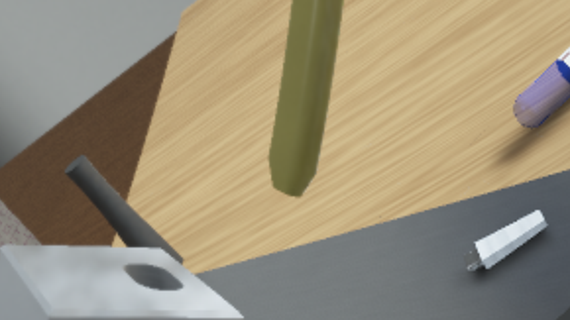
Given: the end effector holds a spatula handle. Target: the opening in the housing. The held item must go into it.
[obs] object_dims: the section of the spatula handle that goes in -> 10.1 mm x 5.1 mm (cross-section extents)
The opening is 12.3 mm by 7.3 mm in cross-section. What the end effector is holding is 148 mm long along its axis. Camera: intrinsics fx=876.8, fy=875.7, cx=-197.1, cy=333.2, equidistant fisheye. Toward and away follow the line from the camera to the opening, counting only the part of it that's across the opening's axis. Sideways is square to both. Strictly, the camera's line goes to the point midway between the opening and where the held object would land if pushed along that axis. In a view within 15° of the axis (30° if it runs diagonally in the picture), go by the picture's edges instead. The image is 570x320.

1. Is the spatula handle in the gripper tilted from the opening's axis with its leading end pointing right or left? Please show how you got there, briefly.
Leading end at (286, 191)
20 mm back along its center line: (309, 59)
If it were straight, that would be at (302, 58)
The difference has a component of 7.8 px right
At about 6.65 px/mm, that's 7.8 / 6.65 = 1.2 mm
Its back end leans asin(1.2 / 20) = 3° that way, so its leading end points left
Final answer: Left

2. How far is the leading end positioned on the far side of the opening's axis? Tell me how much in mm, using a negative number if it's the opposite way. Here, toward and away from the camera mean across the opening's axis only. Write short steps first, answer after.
Leading end at (286, 191), opening at (152, 276)
Gap along the axis ≈ 13.6 mm
Pushed straight in, it lands at (273, 278)
Its miss has a component of 19.4 px to the far side
Scale that way ≈ 1.88 px/mm
Offset = 19.4 / 1.88 = 10.3 mm
Final answer: 10.3
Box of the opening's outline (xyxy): [122, 263, 183, 290]
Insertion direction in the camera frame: [0.00, 0.93, 0.38]
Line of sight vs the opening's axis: 73°
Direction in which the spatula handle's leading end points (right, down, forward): [-0.05, 0.92, 0.40]
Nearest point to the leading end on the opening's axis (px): (163, 185)
